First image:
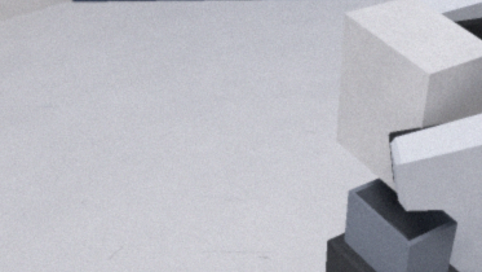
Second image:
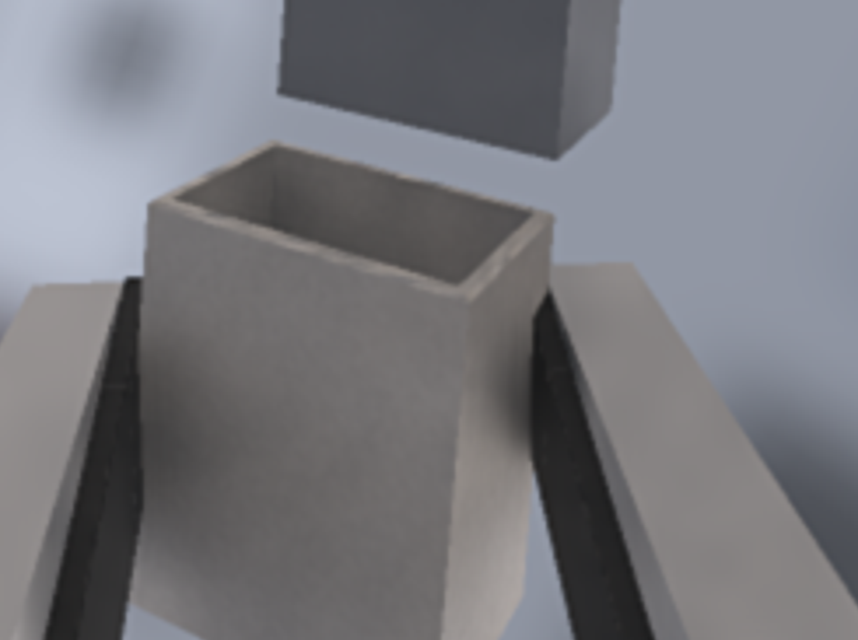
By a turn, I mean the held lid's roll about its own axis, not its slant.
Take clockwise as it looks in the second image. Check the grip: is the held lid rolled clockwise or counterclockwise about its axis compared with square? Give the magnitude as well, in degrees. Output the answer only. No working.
Clockwise, 29.2°
